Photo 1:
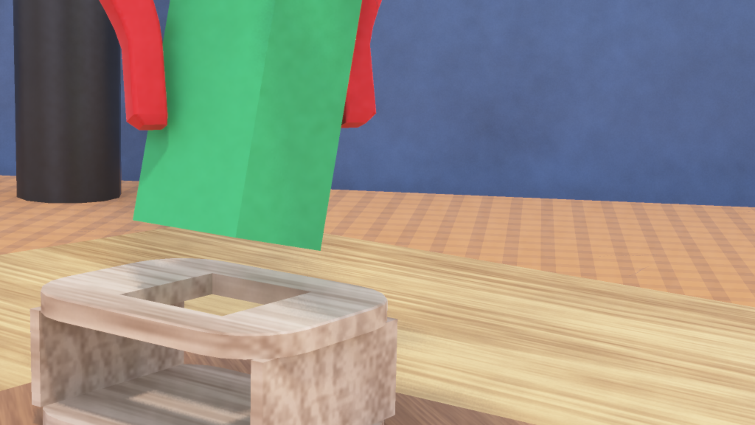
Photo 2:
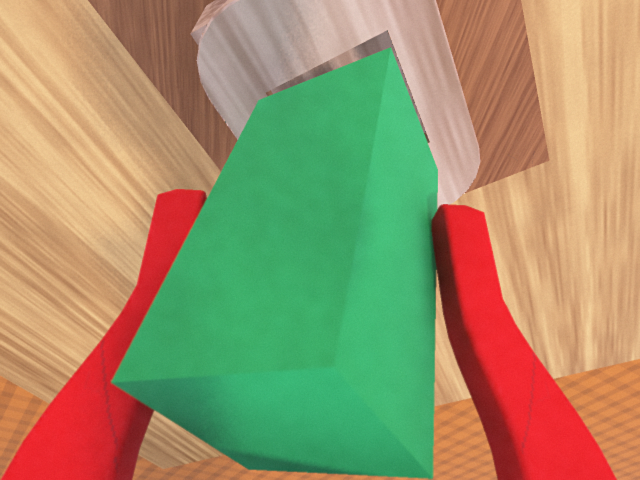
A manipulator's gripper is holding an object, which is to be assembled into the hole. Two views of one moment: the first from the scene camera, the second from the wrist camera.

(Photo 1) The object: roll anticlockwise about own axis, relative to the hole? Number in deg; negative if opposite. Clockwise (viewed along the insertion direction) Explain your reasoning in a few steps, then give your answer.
Across its tip, its midline runs from [178, 227] to [279, 244]
Matched to the hole, that would run from [178, 227] to [279, 244]
So it's rolled about 0°
Final answer: 0

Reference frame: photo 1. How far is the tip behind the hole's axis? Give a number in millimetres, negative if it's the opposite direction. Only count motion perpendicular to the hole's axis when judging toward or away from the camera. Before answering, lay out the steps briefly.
Photo 1: tip at [227, 235], hole at [216, 293]
Photo 2: tip at [350, 135], hole at [351, 118]
Let g be the gap along the axis, d the offset away from photo 1's camera, and s the offset to the right in photo 1
s ≈ 2.3 mm
In photo 1 it looks 12.6 mm out along the axis: 0.97 g + 0.22 d = 12.6
In photo 2 it looks 3.5 mm out along the axis: 0.46 g + 0.74 d - 0.49 s = 3.5
Solving: g = 13.5 mm, d = -2.1 mm
Final answer: -2.1

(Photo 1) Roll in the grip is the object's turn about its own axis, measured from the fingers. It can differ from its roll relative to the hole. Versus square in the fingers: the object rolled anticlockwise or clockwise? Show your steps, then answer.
Across its tip, its midline runs from [178, 227] to [279, 244]
Square in the fingers, that would run from [209, 232] to [248, 239]
So it's rolled about 32° anticlockwise
Final answer: anticlockwise

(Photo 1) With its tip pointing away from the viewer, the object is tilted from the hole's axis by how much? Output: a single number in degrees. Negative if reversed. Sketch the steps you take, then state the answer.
If it were straight, the object would be seen about 79° from end-on
It's seen about 90° from end-on
Its back end leans 90 - 79 = 11° away from the viewer, so its tip points toward the viewer
Final answer: -11

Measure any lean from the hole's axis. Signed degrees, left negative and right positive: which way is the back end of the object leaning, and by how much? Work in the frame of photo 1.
+9°
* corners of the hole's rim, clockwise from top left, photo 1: [119, 294], [212, 273], [311, 291], [222, 316]
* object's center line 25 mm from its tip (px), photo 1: [246, 123]
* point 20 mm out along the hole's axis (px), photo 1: [217, 204]
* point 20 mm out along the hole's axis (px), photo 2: [359, 163]
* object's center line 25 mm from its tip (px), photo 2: [331, 216]
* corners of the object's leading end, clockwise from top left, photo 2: [258, 100], [390, 47], [438, 169], [321, 200]
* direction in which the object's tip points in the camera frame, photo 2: [0.18, -0.73, 0.66]
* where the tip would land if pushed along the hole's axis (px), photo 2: [346, 108]
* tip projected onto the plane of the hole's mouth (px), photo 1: [227, 295]

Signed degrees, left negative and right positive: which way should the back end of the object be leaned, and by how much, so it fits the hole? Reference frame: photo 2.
+13°

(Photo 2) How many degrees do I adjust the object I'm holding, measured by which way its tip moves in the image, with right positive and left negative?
-13°
